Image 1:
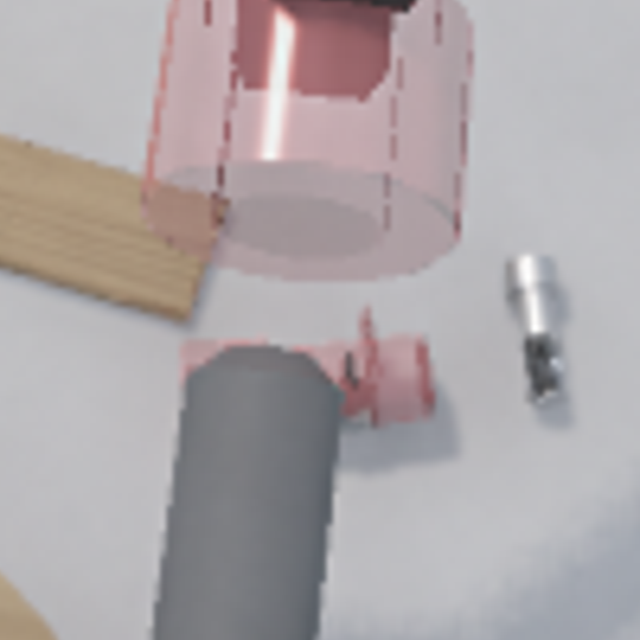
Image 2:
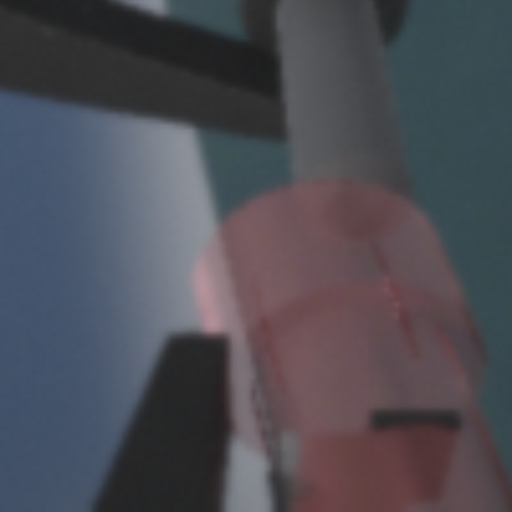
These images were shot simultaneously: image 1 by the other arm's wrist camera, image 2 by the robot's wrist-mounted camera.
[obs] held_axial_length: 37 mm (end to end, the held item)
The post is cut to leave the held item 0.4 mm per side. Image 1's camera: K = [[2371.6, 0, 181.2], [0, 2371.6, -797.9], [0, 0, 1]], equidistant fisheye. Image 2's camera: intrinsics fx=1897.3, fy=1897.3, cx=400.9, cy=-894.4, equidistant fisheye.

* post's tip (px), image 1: (268, 355)
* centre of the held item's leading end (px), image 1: (299, 227)
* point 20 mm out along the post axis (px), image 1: (305, 31)
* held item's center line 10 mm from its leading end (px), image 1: (316, 71)
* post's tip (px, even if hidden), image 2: (357, 213)
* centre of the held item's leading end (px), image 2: (318, 274)
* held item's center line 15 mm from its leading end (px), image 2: (360, 400)
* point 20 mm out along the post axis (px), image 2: (384, 374)
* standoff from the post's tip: 7 mm
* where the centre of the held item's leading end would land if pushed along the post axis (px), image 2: (311, 223)
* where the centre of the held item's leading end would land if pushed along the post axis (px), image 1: (286, 343)

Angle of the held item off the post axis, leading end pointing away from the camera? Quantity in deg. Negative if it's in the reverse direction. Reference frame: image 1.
-7

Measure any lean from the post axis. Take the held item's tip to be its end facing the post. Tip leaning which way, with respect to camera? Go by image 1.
Toward the camera.

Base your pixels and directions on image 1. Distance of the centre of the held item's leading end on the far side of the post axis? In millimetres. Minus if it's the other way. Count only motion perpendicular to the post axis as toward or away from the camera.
-3

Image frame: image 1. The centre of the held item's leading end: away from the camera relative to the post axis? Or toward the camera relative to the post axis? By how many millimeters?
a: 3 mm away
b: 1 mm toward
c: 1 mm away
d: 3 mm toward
d

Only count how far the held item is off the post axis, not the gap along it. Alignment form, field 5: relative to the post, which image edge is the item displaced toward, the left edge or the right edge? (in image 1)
Right edge

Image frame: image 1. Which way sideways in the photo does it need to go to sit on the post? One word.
left
